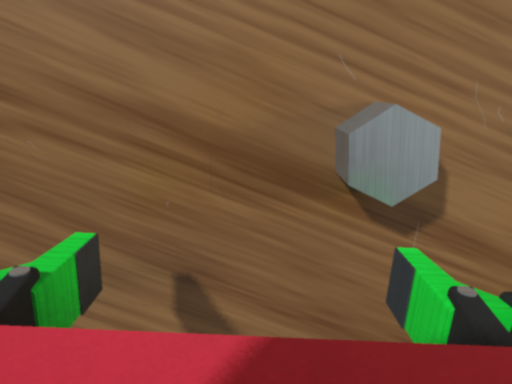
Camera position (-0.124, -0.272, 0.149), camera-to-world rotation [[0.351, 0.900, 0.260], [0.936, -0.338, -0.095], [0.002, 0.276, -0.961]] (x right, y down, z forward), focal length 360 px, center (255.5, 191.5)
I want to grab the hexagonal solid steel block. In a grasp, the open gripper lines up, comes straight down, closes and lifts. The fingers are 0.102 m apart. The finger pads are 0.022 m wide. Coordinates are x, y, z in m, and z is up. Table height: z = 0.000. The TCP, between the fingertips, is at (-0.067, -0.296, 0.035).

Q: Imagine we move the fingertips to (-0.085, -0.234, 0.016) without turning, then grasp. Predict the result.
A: It's held firmly, and lifts cleanly.

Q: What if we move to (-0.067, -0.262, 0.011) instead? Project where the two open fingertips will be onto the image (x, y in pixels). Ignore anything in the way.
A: (201, 207) and (450, 219)

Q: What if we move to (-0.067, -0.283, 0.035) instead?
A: (136, 249) and (428, 262)

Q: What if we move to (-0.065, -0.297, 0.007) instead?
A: (130, 237) and (367, 248)

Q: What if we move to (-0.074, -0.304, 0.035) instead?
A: (71, 253) and (363, 267)
